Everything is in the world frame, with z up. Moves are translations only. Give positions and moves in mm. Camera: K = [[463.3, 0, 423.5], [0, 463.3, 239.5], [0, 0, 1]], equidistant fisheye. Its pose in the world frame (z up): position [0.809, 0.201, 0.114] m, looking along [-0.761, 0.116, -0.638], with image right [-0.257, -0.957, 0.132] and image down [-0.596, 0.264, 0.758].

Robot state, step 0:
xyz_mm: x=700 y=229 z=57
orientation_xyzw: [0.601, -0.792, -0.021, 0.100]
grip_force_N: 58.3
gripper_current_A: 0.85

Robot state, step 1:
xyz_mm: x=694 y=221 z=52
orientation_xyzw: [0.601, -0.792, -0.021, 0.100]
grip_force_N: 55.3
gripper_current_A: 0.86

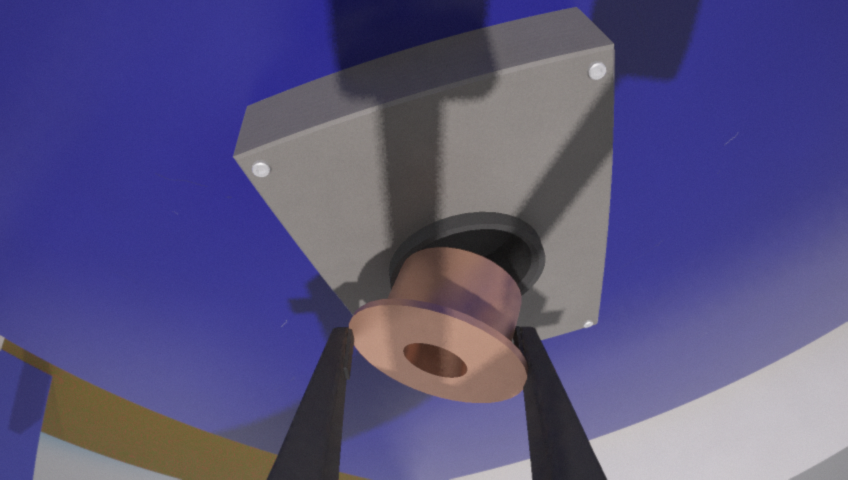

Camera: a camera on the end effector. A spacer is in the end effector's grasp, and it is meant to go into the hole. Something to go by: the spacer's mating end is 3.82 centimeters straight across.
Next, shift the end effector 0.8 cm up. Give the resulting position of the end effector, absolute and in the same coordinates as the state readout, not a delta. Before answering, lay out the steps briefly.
Now at x=694 y=221 z=52
Move by x=0 y=0 z=8
x: 694 + 0 = 694
y: 221 + 0 = 221
z: 52 + 8 = 60
Answer: x=694 y=221 z=60

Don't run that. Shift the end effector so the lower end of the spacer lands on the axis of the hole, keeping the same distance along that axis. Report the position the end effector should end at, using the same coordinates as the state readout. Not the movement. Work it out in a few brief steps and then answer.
Now at x=694 y=221 z=52
Move by x=-7 y=-3 z=0
x: 694 - 7 = 687
y: 221 - 3 = 218
z: 52 + 0 = 52
Answer: x=687 y=218 z=52

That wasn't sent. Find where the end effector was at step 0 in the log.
x=700 y=229 z=57

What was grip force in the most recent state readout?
55.3 N
